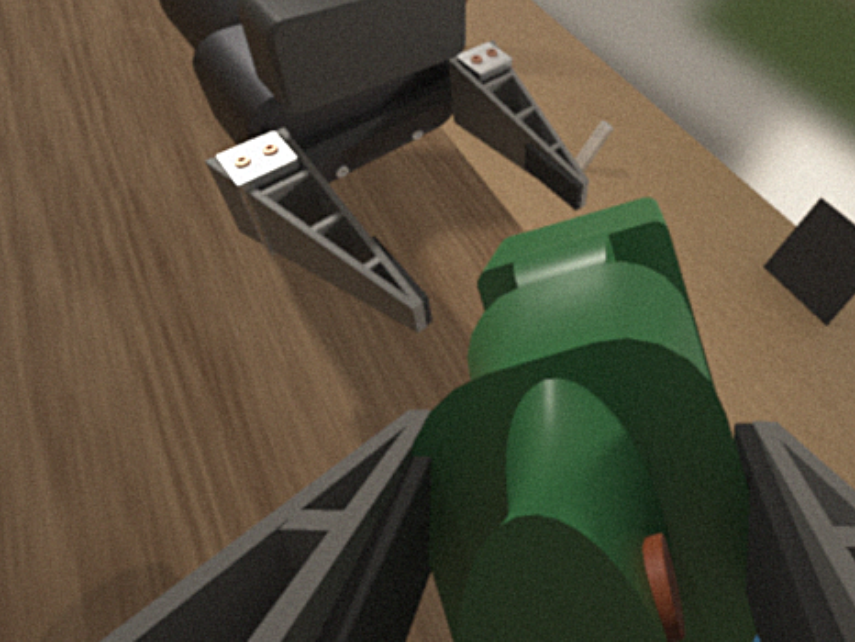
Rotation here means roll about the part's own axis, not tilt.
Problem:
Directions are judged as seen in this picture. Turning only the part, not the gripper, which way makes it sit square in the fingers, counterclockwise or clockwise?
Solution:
clockwise

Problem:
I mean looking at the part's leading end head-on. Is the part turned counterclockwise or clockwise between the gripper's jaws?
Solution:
clockwise

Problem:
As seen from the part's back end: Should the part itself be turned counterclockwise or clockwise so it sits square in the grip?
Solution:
clockwise

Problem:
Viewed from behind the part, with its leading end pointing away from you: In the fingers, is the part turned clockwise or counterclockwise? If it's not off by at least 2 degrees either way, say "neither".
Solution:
counterclockwise
